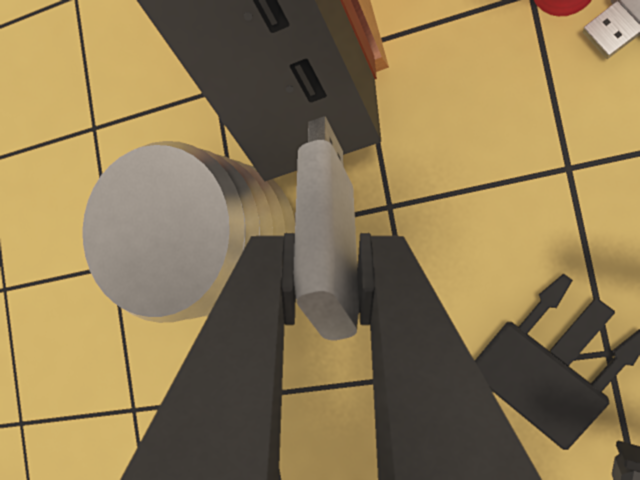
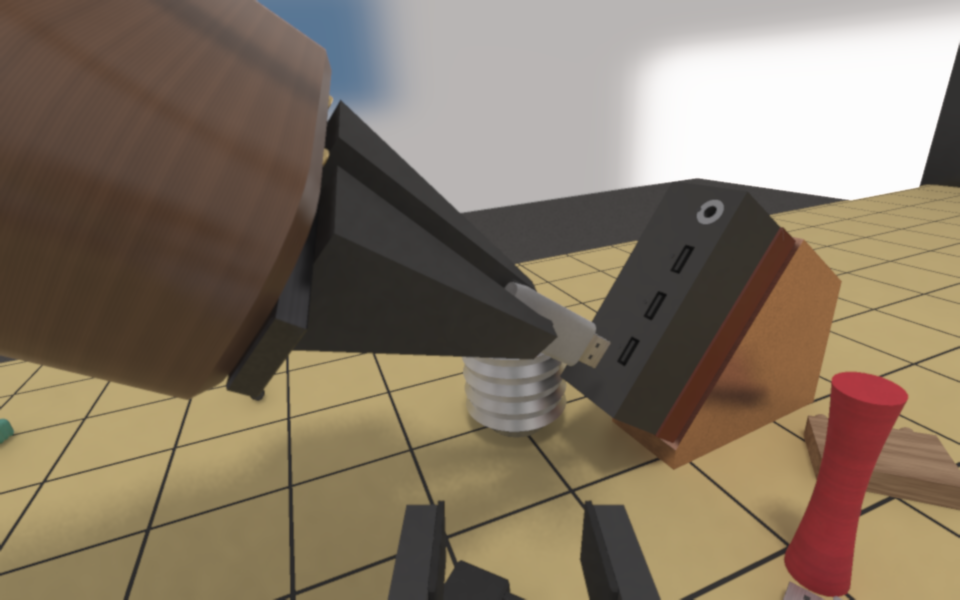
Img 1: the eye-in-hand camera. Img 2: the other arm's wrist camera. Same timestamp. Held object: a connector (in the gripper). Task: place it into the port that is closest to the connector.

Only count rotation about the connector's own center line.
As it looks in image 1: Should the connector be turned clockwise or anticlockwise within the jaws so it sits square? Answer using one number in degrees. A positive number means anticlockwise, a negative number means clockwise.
-22

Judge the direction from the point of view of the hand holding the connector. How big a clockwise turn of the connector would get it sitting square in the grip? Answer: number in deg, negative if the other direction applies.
22
